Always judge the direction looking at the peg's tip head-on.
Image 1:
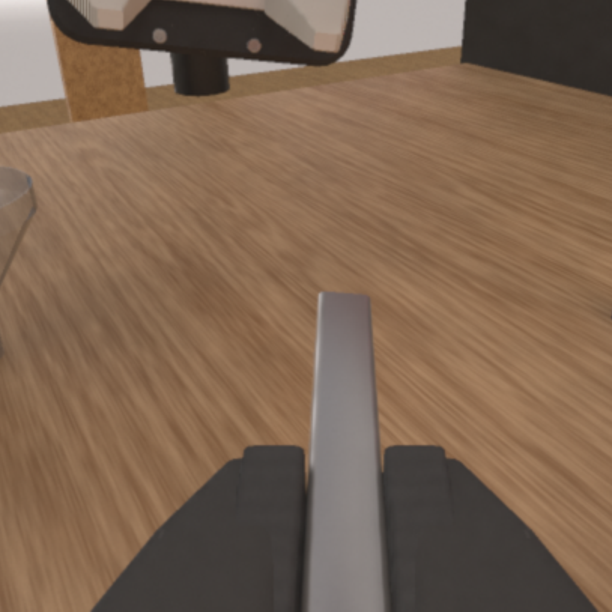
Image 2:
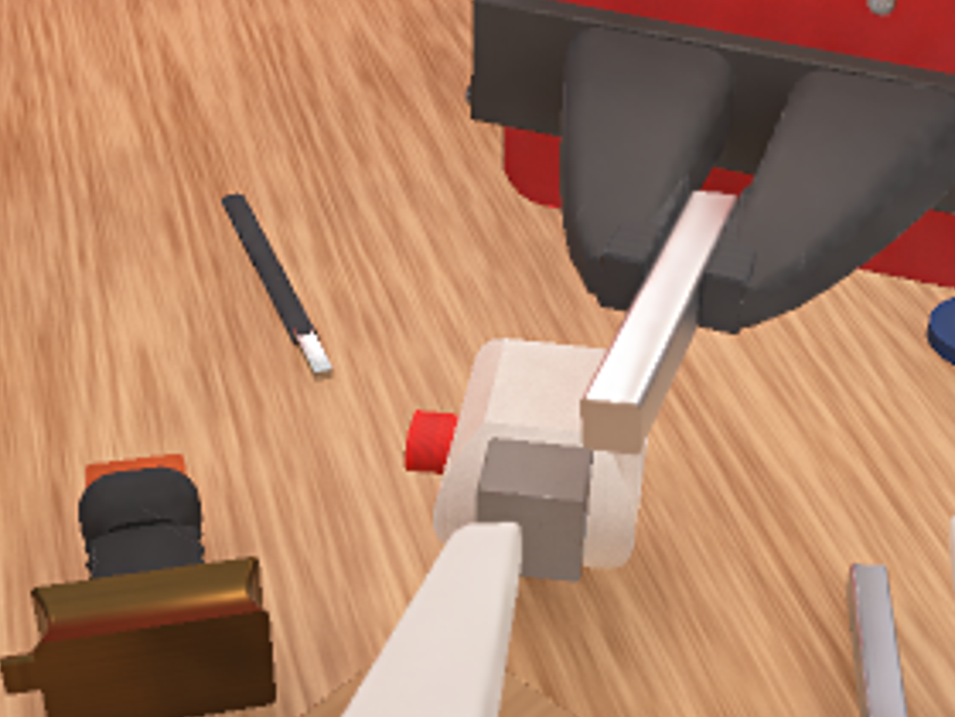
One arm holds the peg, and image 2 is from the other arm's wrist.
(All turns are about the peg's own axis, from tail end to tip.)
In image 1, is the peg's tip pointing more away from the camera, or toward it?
away

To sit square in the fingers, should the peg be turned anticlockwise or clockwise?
clockwise

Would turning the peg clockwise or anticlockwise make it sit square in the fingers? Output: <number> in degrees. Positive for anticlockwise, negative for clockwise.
-6
